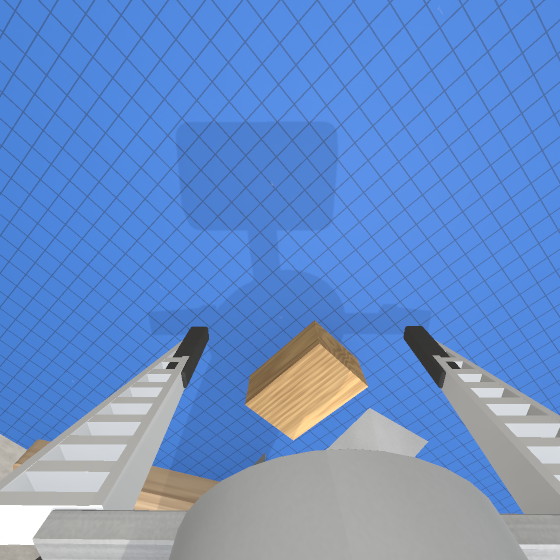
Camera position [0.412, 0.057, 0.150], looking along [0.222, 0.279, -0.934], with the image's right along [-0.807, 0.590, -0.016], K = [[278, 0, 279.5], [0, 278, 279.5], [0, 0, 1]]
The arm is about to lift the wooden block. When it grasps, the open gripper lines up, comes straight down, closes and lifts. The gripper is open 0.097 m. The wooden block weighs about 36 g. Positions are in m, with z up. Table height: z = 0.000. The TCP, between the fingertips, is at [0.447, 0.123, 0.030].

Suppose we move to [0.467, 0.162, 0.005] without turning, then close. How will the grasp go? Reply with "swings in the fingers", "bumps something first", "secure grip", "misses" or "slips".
secure grip

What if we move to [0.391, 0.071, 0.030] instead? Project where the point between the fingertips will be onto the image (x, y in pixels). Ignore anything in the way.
[347, 169]
